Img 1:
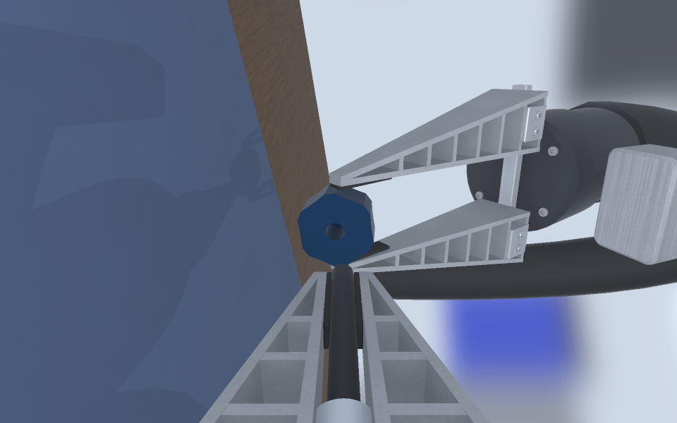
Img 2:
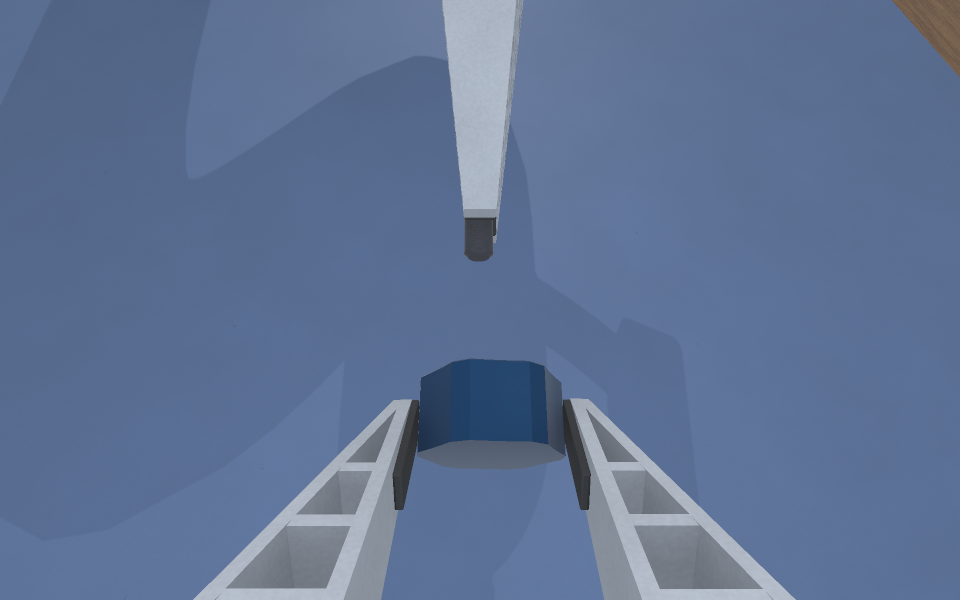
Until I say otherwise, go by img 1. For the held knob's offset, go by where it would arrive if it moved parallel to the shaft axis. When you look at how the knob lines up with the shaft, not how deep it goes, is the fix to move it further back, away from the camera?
Yes
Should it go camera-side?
No.
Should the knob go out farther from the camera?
Yes
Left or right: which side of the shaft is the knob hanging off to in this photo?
left
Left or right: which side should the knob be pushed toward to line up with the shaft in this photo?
right
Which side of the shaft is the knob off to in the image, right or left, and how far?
Left, 2.9 mm
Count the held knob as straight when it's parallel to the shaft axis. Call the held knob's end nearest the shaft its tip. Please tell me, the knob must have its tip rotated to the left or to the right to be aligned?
To the right.
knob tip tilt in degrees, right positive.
-5.9
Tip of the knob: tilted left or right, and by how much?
Left by 5.9°
